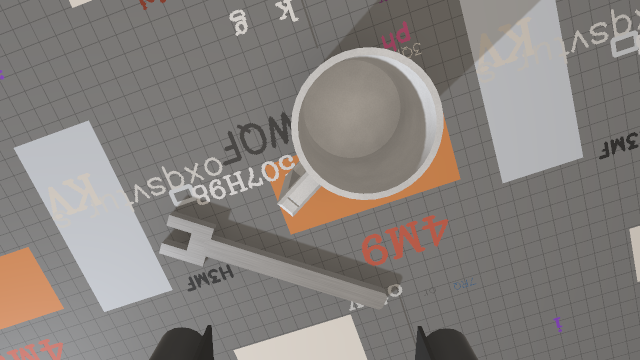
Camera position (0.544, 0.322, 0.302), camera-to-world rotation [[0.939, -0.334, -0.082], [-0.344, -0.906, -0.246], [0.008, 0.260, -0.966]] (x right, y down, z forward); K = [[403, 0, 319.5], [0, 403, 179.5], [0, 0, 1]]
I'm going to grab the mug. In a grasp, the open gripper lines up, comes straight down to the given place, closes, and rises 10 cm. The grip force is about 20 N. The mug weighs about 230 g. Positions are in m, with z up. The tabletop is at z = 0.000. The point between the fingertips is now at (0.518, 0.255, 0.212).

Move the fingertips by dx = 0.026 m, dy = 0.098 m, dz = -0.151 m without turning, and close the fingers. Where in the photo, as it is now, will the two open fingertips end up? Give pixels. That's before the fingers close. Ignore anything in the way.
(250, 18) and (345, 19)

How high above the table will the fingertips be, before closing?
0.061 m

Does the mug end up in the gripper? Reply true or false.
false

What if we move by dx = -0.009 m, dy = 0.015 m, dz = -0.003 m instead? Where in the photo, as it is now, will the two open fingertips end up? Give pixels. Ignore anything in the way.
(160, 315) and (362, 316)

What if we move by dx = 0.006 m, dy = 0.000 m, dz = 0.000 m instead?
(233, 349) and (435, 349)

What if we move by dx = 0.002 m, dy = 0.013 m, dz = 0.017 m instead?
(178, 357) and (425, 357)

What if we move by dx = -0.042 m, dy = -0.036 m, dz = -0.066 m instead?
(197, 347) and (315, 347)
